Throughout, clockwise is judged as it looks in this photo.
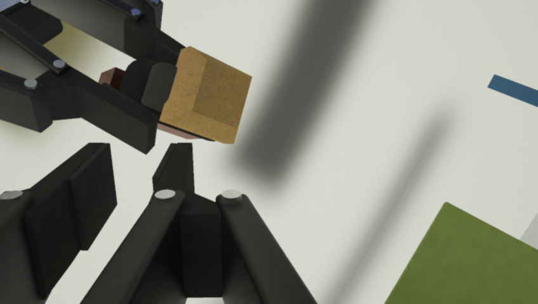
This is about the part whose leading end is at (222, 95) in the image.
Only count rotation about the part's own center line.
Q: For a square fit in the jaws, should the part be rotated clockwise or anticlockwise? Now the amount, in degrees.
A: 31.6° clockwise
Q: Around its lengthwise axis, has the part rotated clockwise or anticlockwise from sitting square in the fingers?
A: anticlockwise
